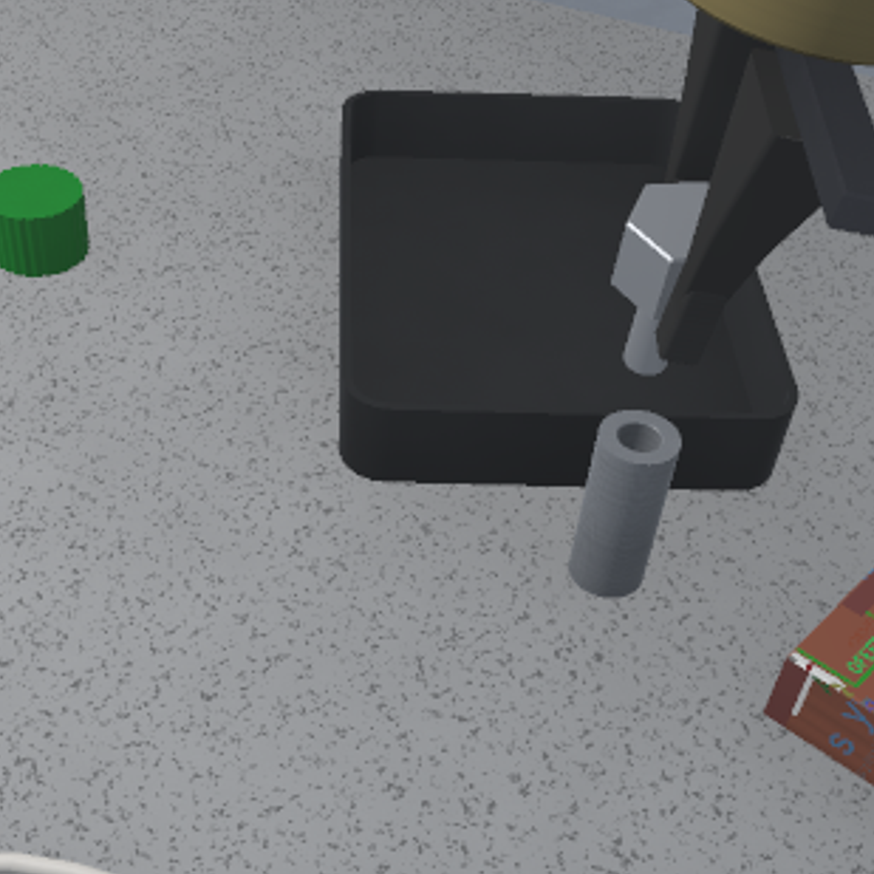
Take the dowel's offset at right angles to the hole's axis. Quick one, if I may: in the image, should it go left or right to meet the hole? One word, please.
right
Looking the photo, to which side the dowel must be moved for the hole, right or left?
Right
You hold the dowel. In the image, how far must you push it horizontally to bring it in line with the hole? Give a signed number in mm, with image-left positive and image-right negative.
-3.0 mm
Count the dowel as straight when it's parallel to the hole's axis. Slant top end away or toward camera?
away
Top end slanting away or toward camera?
toward
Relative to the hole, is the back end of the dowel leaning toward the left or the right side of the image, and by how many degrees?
Toward the right side, 3 degrees
